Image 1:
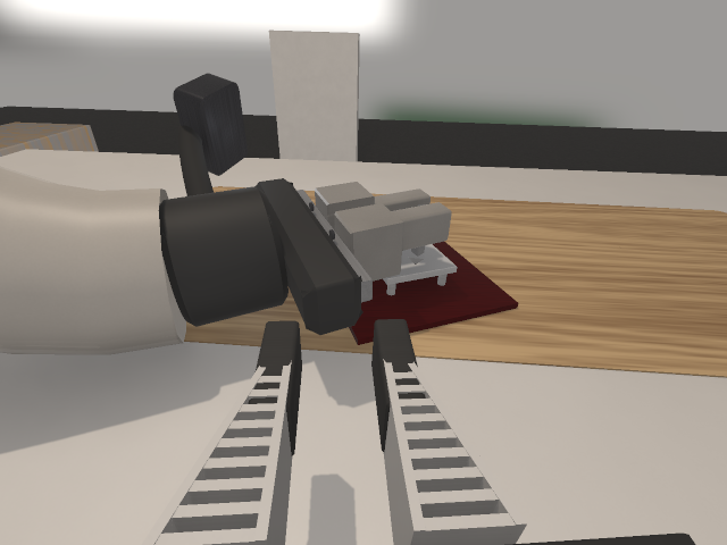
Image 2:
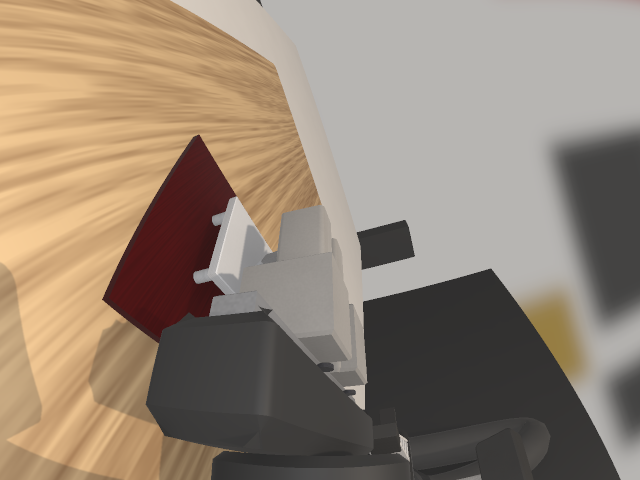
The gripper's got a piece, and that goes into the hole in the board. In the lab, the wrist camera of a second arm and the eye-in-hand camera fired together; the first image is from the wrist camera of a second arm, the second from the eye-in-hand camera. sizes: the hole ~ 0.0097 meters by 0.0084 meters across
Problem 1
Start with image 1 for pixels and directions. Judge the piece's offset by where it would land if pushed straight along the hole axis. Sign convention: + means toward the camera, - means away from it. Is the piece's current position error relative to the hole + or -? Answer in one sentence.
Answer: The error is -.
